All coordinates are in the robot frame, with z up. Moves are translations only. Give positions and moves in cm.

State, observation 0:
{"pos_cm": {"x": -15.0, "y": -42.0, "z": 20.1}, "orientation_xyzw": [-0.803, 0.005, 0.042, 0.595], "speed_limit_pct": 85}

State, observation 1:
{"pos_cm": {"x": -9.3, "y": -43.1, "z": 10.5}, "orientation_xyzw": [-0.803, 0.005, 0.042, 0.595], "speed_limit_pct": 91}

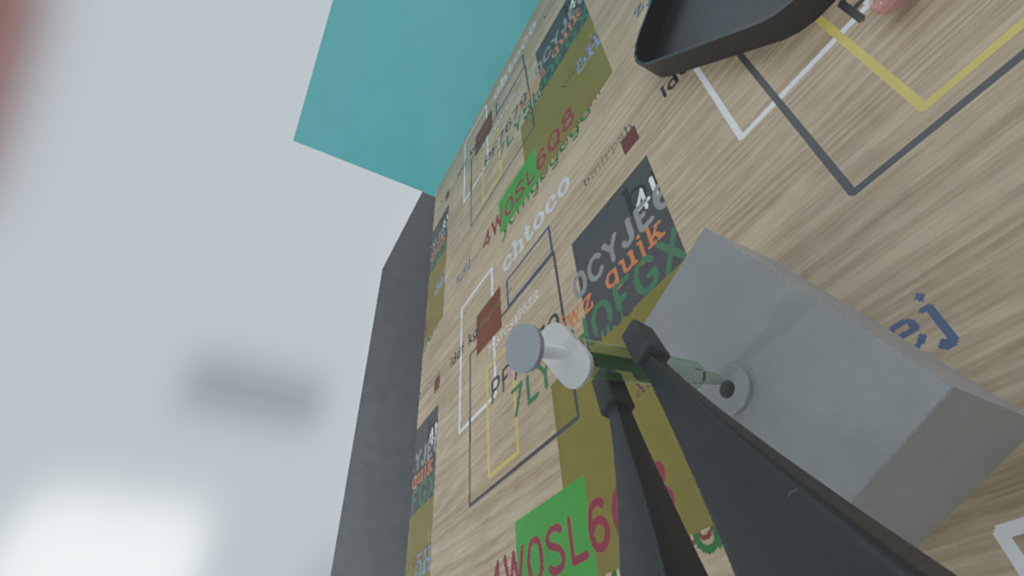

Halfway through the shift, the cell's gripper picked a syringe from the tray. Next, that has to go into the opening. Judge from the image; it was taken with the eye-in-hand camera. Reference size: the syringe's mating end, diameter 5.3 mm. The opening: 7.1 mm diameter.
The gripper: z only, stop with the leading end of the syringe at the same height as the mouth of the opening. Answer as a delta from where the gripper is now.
{"x": 0.0, "y": 0.0, "z": -0.2}
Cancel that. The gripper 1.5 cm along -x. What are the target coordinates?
{"x": -10.8, "y": -43.1, "z": 10.5}
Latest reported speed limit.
91%
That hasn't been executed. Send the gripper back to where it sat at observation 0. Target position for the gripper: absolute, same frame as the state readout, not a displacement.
{"x": -15.0, "y": -42.0, "z": 20.1}
